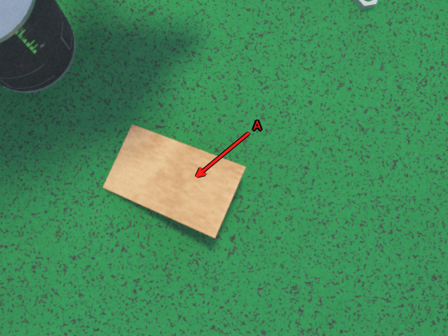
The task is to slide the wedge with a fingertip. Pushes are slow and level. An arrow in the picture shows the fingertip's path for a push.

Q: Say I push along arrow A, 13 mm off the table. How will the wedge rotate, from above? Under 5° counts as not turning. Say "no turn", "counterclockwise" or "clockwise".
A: no turn
